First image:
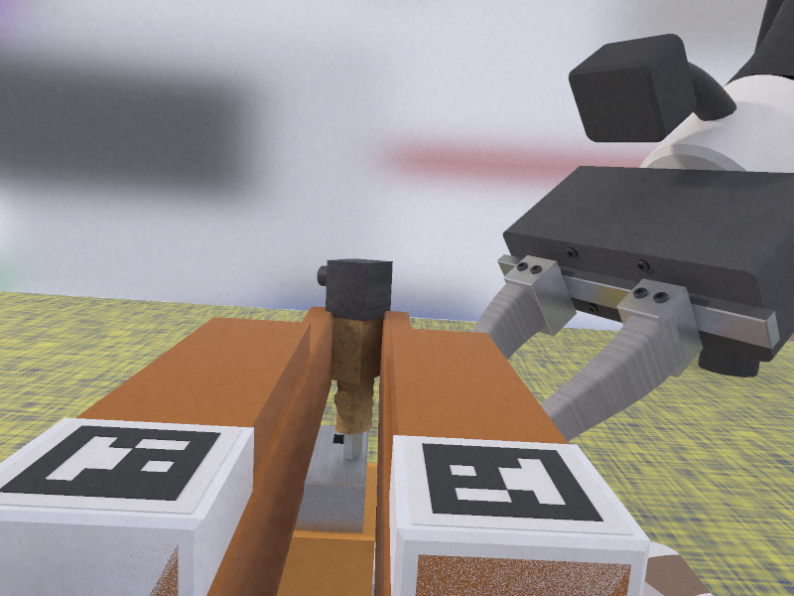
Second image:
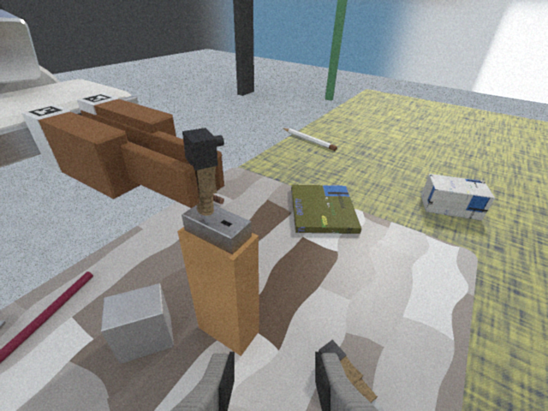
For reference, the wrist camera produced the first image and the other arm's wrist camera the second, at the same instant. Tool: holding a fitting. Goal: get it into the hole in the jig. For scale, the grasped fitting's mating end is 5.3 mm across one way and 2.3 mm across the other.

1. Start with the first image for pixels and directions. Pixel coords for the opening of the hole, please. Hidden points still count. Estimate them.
[339, 439]
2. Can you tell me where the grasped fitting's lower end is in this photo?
[352, 455]
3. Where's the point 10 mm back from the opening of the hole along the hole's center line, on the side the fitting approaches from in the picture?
[341, 402]
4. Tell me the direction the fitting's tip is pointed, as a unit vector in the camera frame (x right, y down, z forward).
[-0.05, 0.99, 0.12]
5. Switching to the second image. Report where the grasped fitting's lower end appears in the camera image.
[206, 219]
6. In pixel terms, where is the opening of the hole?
[226, 223]
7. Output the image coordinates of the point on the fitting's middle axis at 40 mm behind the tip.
[200, 150]
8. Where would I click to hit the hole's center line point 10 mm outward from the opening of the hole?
[225, 207]
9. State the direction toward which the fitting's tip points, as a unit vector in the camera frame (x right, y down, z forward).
[-0.08, 0.79, 0.60]
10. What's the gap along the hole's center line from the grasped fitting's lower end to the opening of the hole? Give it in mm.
0 mm
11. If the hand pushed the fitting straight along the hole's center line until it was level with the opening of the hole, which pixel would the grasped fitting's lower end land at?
[206, 220]
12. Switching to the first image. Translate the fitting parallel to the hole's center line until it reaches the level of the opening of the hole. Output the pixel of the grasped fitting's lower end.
[352, 456]
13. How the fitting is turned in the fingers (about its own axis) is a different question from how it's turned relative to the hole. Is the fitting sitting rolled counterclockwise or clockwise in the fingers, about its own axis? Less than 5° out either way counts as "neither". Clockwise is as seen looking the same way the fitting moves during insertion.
Clockwise
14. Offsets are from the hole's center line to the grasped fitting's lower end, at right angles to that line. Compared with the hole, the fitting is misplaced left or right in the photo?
Right
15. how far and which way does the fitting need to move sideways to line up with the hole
4 mm left
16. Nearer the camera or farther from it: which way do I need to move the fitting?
Farther from it.
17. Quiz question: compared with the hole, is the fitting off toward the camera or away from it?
Toward it
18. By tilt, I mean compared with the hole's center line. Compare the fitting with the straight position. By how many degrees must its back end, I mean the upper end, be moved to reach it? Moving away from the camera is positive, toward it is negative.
-3°
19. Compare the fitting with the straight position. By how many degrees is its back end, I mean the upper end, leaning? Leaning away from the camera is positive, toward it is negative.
+3°
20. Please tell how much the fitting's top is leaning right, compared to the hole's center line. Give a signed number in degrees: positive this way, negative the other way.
-1
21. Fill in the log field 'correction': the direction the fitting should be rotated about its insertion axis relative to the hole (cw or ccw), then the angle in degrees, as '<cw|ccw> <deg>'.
ccw 26
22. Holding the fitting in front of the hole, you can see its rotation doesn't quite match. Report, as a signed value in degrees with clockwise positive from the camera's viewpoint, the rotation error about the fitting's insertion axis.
+26 degrees
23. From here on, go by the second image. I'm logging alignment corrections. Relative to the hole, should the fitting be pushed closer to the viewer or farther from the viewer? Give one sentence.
It should be pushed closer to the viewer.
